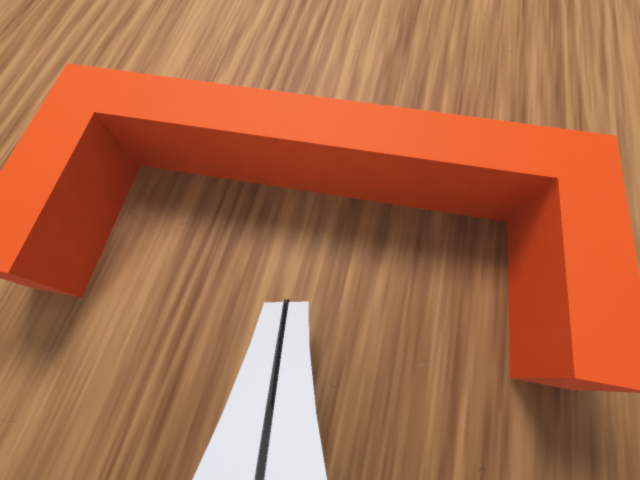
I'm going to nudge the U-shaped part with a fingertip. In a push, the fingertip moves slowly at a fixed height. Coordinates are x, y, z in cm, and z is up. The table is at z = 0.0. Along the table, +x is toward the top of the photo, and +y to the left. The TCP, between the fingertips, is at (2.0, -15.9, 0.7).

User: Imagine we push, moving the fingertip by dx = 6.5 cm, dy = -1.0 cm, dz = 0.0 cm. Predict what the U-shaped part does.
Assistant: It slides along with almost no turn.

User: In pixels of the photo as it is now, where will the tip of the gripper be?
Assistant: (324, 130)

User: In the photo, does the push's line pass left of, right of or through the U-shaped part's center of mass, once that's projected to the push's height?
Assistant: Through it
